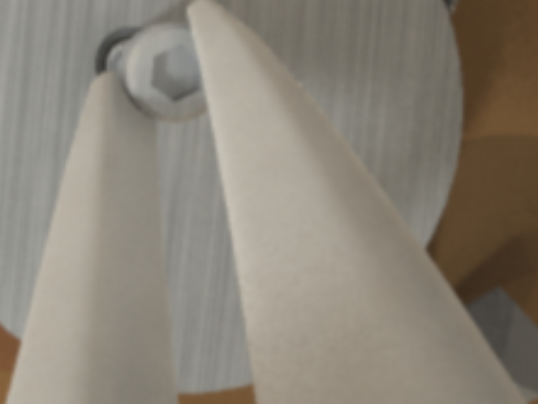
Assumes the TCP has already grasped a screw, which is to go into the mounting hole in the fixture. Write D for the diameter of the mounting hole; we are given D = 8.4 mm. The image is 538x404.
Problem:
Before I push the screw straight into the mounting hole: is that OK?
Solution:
Yes. It's lined up and straight, so guide it straight in.
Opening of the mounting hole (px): (131, 63)
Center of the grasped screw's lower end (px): (132, 64)
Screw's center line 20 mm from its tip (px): (159, 69)
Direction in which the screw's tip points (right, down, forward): [-0.15, 0.02, 0.99]
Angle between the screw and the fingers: 26°
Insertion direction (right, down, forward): [-0.15, 0.02, 0.99]
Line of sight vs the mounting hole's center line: 11°
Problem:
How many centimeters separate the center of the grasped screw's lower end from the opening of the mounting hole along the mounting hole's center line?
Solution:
Unclear when looking along the axis: roughly 0.00 to 1.50 cm. A side view would settle it.
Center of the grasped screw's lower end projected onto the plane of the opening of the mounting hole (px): (132, 64)
